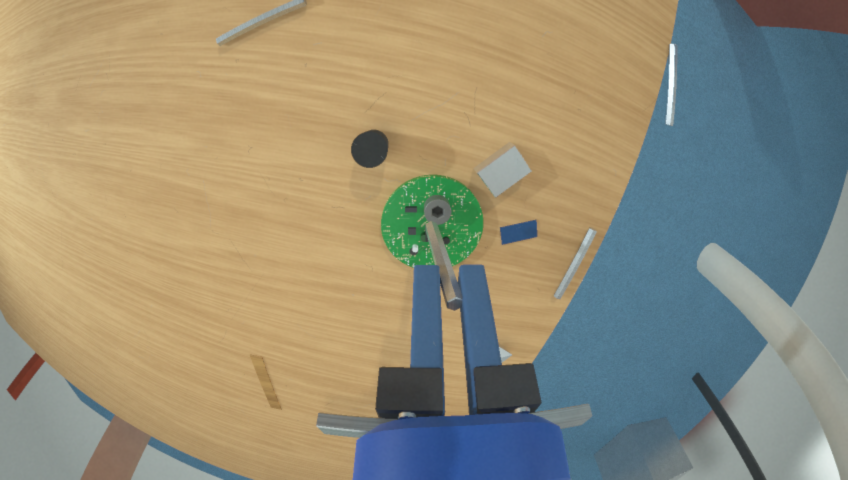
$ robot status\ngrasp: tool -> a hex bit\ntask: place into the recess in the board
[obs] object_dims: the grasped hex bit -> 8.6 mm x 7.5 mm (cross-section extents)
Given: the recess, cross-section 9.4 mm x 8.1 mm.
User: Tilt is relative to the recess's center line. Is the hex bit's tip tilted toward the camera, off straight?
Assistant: Yes.
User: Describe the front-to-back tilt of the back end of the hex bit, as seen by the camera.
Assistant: Leaning away from the camera
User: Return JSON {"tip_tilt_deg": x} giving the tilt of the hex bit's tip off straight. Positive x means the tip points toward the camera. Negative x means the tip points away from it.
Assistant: {"tip_tilt_deg": 5}
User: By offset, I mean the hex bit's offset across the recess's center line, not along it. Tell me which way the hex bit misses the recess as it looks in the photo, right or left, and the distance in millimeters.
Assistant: Left, 6.1 millimeters
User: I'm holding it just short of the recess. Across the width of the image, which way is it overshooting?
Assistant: To the left.
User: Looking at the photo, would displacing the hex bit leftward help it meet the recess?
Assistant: No
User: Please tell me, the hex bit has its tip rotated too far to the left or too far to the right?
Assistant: Too far to the left.
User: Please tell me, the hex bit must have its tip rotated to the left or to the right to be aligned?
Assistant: To the right.
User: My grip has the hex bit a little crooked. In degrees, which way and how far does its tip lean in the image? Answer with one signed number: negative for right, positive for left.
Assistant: 5°
